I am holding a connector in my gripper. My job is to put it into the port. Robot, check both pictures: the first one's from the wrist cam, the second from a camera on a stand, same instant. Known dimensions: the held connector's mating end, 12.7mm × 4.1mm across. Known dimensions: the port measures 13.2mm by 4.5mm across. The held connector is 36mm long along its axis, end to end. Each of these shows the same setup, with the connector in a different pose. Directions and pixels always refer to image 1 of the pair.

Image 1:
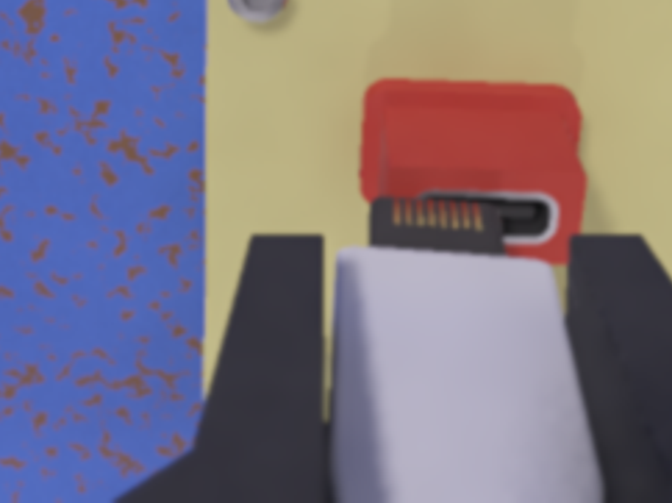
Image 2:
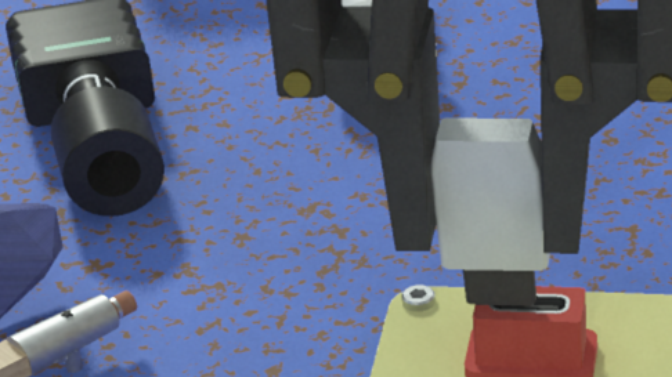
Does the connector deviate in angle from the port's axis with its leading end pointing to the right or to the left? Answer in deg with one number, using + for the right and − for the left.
3
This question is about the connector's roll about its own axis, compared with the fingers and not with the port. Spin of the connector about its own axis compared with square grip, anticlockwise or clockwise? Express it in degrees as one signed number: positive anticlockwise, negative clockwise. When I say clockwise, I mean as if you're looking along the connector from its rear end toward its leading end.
-3
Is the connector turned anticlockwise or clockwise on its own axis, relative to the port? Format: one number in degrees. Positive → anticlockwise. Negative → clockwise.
-1
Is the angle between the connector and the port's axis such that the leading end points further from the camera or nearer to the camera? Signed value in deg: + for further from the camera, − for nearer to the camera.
-2
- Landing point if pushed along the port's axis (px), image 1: (432, 212)

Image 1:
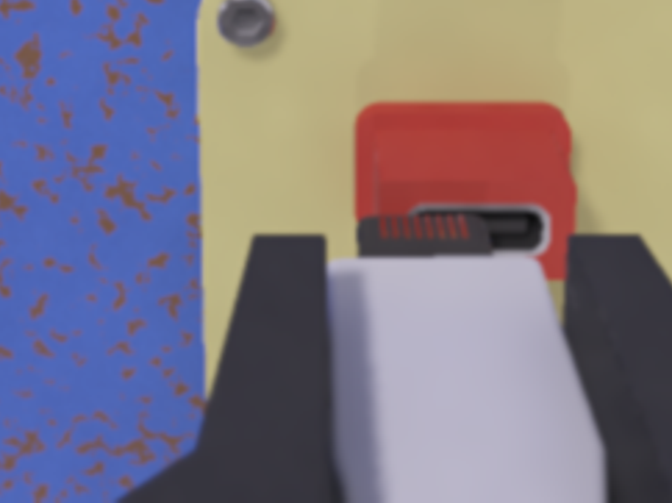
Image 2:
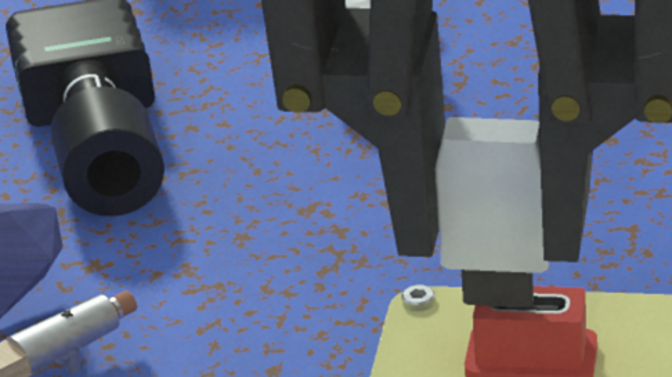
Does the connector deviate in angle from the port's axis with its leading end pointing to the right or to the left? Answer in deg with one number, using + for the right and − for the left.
0
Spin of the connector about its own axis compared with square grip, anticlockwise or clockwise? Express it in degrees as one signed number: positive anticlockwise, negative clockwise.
0
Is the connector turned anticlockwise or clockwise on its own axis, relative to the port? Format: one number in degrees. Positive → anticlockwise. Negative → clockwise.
0
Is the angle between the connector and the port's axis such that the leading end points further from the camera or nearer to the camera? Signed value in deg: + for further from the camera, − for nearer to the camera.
-2
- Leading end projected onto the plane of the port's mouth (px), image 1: (419, 230)

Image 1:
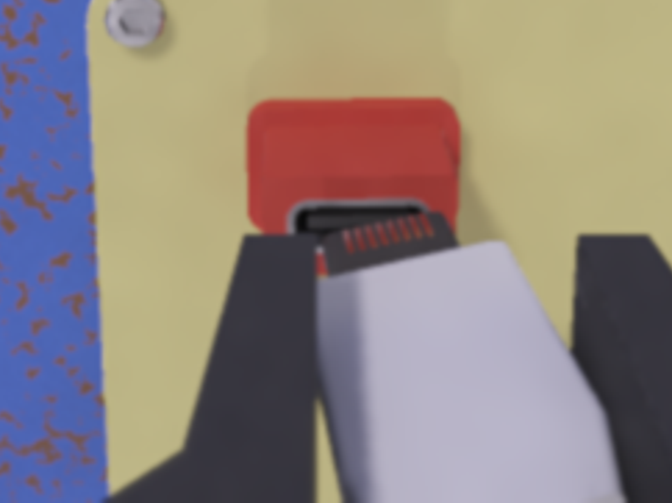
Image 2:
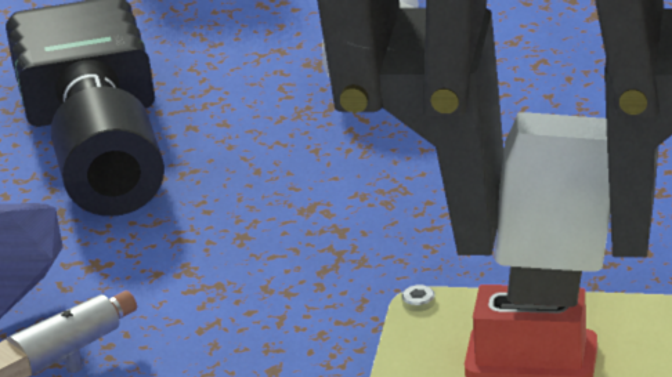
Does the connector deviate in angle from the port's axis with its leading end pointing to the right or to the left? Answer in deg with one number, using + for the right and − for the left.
-8
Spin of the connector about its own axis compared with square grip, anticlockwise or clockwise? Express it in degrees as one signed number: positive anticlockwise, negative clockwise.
8
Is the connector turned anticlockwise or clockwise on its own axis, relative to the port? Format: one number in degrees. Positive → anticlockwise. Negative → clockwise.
8
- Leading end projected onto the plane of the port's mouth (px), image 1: (383, 231)

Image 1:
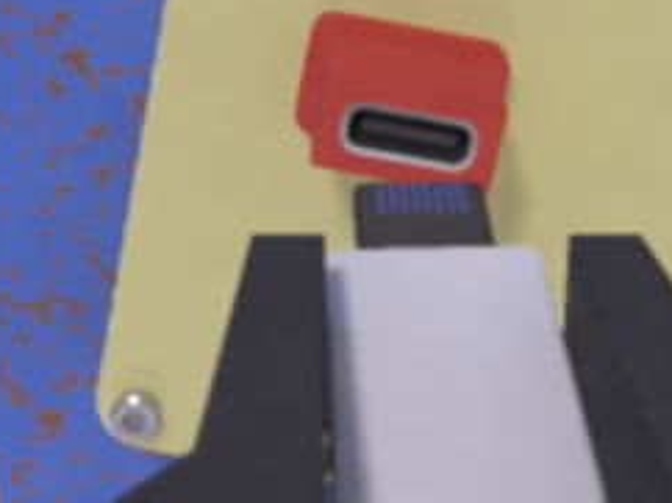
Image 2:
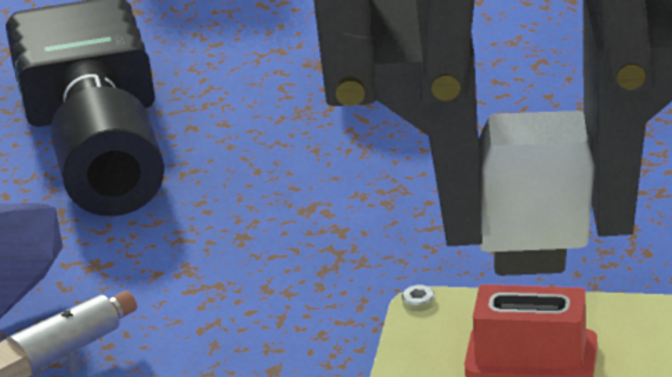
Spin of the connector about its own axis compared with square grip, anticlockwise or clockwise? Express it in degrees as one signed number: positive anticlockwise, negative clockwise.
0
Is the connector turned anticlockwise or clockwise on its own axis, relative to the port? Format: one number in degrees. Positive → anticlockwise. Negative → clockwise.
11
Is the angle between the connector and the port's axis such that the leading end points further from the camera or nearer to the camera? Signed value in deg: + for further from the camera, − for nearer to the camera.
-17
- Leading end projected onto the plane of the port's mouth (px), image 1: (410, 149)
